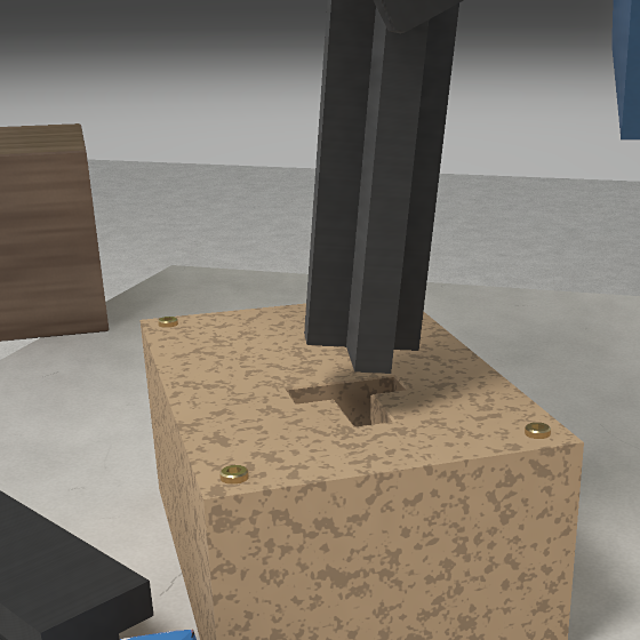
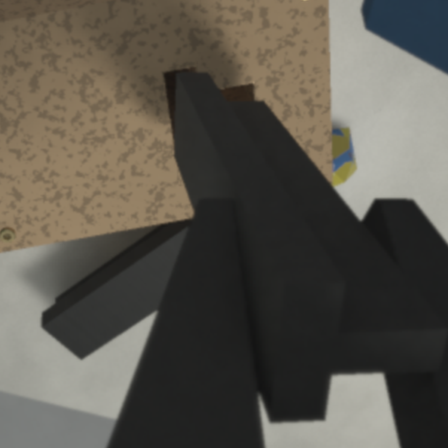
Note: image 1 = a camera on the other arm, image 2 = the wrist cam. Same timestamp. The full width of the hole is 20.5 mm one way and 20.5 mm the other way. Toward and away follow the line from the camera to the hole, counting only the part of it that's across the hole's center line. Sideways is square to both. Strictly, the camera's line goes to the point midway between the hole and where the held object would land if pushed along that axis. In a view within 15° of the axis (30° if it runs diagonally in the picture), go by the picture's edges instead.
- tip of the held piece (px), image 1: (365, 353)
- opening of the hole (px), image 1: (357, 401)
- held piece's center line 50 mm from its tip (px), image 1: (395, 43)
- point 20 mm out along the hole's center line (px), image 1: (354, 291)
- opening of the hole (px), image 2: (211, 104)
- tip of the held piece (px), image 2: (219, 114)
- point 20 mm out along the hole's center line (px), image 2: (230, 144)
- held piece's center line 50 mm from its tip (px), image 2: (283, 223)
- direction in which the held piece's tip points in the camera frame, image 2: [-0.06, -0.37, 0.93]
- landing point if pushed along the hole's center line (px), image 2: (211, 97)
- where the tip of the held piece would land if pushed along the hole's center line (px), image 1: (366, 400)

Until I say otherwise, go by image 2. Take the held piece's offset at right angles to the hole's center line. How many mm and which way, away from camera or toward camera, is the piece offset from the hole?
2 mm toward the camera.

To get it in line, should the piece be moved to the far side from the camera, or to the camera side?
To the far side from the camera, 2 mm.

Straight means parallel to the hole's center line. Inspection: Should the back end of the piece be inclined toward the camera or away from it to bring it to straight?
The back end should be inclined 6° away from the camera.

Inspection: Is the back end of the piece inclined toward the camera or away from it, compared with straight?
The back end is inclined 6° toward the camera.

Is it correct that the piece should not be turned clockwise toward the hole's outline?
Yes

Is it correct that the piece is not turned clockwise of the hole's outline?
No
